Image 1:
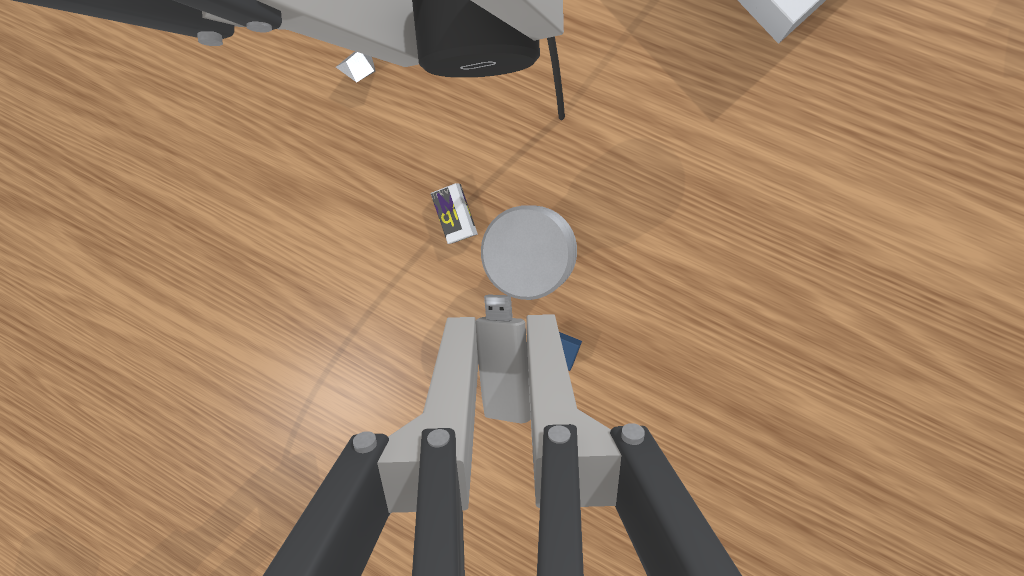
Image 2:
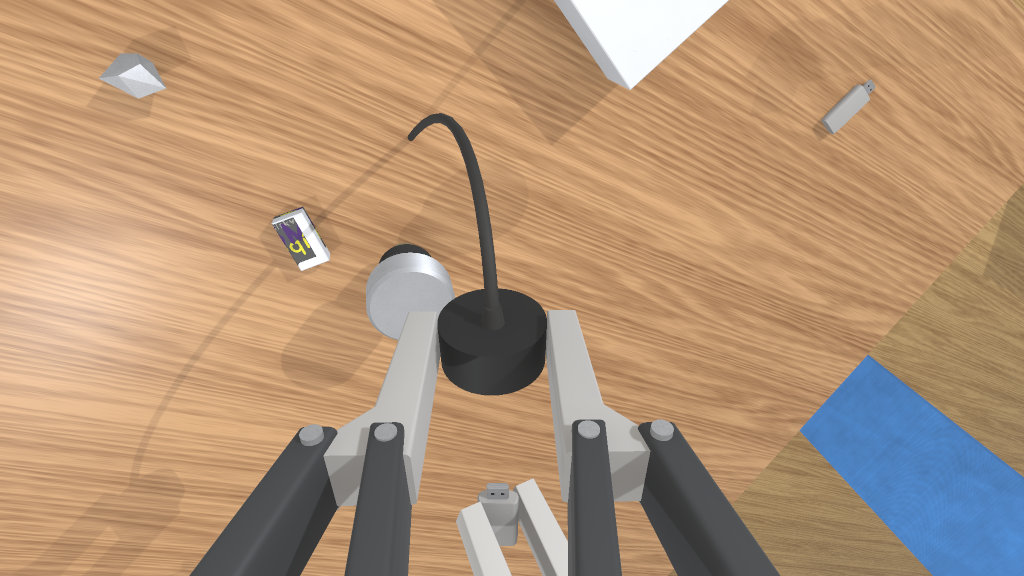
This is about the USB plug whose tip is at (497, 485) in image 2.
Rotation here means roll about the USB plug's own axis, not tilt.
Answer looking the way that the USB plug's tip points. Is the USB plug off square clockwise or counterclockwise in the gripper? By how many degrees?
Counterclockwise, 29°
